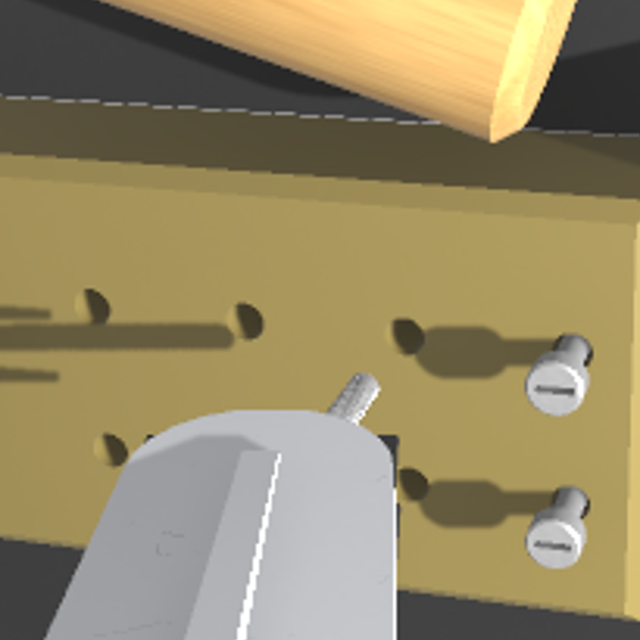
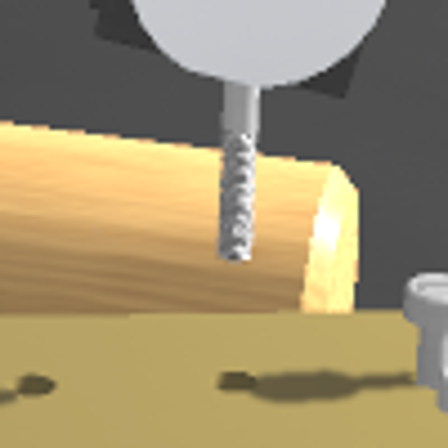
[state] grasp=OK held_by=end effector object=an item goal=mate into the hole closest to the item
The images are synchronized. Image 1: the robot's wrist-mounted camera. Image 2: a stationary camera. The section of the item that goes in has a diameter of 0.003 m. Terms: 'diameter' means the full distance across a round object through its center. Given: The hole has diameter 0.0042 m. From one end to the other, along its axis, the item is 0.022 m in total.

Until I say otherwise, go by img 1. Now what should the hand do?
It's lined up and straight, so push it straight in.
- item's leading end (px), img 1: x=364, y=386
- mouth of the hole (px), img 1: x=404, y=336
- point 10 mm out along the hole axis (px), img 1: x=375, y=378
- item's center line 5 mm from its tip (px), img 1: x=348, y=409
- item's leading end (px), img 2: x=234, y=255
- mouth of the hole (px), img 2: x=234, y=381
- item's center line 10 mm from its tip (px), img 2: x=239, y=145
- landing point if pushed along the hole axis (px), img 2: x=228, y=382
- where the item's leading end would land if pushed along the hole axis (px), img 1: x=400, y=336
